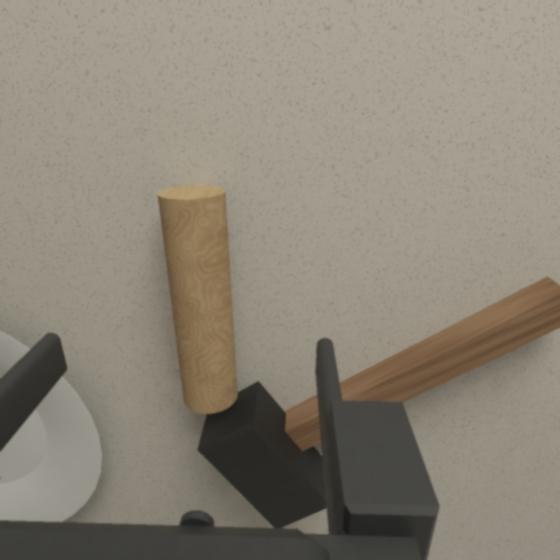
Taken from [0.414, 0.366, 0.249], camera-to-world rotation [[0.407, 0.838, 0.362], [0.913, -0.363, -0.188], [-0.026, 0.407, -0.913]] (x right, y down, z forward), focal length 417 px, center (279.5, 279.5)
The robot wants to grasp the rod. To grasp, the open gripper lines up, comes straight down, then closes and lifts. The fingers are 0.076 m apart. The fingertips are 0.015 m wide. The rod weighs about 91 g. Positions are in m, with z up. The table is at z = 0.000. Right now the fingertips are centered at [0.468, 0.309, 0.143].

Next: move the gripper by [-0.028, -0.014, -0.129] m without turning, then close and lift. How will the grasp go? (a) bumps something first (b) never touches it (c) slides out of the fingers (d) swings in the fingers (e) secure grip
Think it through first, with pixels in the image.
Open fingertips: [128, 194] and [262, 195]
Their height above the table: 0.014 m
Way in: clear.
The fingers overlap it by 0.023 m from their tips.
Width at the pads: 0.036 m
Once gripped, the pads press on it head-on.
Weight: about 91 g
Center of mass: [202, 304], 0.068 m horizontally from the middle of where it's gripped
The pads can hold that.
Answer: e

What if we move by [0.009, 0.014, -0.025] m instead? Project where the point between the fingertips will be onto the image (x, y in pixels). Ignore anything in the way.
[252, 320]

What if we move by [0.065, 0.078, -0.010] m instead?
[484, 407]
